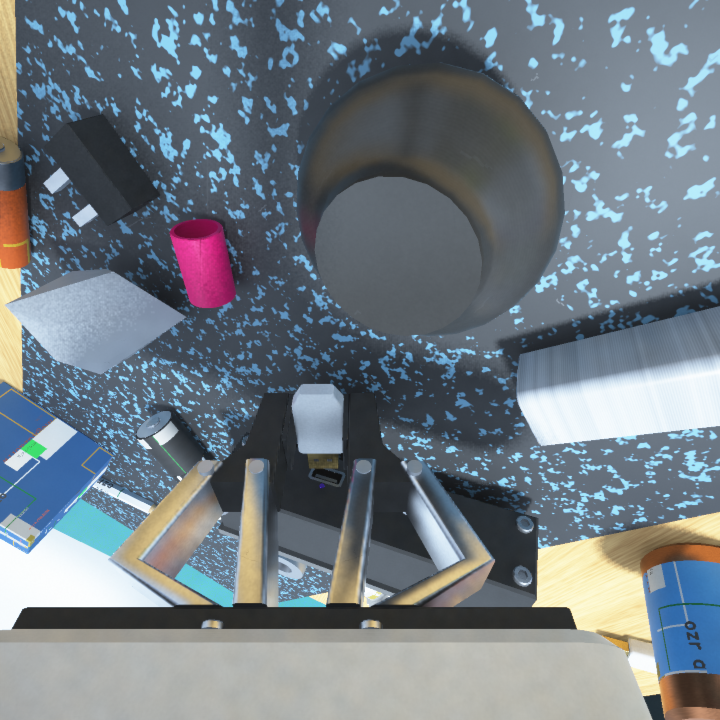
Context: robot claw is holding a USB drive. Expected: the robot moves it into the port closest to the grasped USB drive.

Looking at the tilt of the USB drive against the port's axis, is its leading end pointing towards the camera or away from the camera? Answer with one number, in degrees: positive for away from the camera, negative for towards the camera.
0
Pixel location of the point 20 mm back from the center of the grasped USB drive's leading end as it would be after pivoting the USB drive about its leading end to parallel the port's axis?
[321, 432]
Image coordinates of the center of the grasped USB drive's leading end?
[324, 463]
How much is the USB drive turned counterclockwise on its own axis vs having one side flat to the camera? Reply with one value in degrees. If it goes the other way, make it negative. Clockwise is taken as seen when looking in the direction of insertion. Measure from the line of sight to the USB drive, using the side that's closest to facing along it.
-8
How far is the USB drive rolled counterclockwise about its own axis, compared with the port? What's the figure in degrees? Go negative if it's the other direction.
19
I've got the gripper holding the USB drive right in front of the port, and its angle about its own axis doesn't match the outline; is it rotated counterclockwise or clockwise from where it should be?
It's rotated 19° counterclockwise from where it should be.
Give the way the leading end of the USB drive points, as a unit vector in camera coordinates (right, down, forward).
[0.00, 0.75, 0.66]
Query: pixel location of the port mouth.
[326, 475]
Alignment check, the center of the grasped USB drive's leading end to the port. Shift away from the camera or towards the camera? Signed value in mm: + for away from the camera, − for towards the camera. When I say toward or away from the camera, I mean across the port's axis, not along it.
-0.3
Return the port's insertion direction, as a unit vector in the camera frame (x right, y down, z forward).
[0.00, 0.75, 0.66]
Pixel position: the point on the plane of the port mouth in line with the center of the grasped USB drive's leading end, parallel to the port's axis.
[325, 475]
